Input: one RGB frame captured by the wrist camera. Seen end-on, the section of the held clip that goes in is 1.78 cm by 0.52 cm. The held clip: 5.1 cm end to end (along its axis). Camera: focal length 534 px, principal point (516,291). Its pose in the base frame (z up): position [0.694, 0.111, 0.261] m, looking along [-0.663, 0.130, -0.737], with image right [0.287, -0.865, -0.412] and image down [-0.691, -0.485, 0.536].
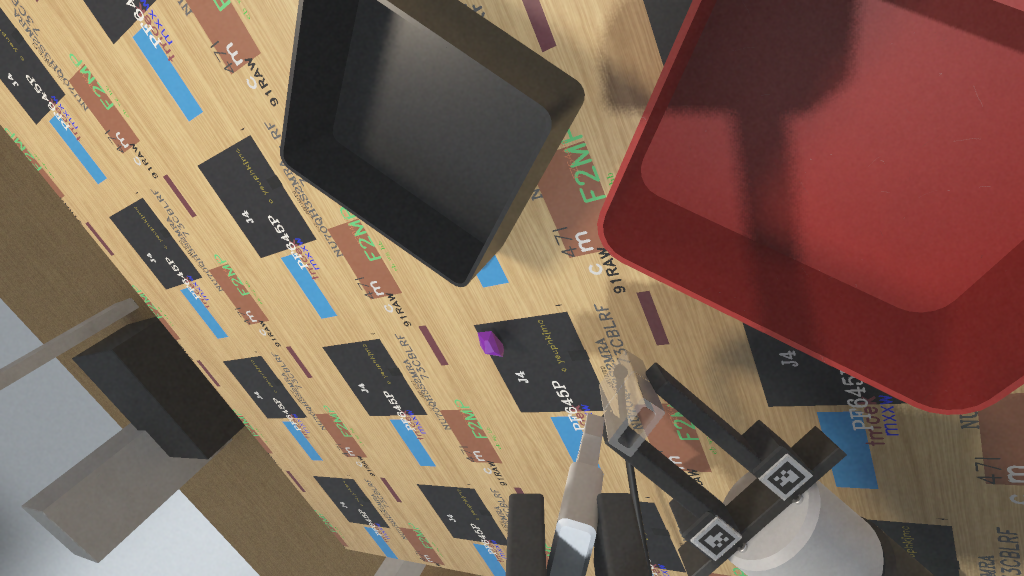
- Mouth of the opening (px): (636,427)
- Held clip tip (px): (590,438)
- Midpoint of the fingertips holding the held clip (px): (569,528)
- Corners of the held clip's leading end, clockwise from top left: (587,412), (605,417), (593,463), (576,458)
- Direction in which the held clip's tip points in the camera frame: [0.22, -0.27, 0.94]

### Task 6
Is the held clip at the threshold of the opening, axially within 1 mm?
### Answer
No
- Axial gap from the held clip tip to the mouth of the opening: 56 mm
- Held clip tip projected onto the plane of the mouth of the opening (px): (584,373)
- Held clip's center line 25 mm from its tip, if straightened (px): (594,485)
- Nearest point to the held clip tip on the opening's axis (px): (660,510)

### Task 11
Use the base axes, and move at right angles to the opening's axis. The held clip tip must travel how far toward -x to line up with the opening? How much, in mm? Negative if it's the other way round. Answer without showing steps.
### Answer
11

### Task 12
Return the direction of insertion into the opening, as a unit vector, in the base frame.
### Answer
[-0.48, 0.14, -0.86]

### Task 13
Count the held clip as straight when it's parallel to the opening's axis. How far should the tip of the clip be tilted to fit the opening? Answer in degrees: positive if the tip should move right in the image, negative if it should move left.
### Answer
-8°

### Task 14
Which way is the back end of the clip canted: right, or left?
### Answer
It's canted left.

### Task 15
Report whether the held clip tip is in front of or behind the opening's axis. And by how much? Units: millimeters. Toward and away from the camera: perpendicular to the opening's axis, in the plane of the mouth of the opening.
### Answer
27 mm in front

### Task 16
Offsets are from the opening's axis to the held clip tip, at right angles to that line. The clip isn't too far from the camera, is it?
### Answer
No, it isn't.

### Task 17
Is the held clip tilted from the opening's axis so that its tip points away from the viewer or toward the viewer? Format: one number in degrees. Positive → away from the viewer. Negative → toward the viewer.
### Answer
-2

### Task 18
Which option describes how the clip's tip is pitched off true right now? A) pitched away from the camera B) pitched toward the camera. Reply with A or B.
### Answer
B

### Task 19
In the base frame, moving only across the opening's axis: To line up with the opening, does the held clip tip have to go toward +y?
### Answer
No

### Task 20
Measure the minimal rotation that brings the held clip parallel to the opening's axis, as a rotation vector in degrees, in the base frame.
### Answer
[5, 7, -2]

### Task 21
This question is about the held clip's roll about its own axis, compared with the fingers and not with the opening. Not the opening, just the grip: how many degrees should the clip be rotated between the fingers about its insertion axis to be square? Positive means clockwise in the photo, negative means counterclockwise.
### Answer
-11°

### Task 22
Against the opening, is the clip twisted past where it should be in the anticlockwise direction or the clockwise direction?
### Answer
anticlockwise

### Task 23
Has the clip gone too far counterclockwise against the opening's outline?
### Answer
Yes

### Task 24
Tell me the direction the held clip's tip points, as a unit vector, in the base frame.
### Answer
[-0.37, 0.06, -0.93]

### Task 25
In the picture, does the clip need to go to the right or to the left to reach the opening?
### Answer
It needs to go to the right.

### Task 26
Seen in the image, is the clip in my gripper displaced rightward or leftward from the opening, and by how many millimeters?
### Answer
Leftward, 16 mm

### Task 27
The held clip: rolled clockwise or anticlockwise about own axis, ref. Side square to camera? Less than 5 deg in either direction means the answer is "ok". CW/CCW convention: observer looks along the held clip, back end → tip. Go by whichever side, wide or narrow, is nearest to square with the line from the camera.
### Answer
ok
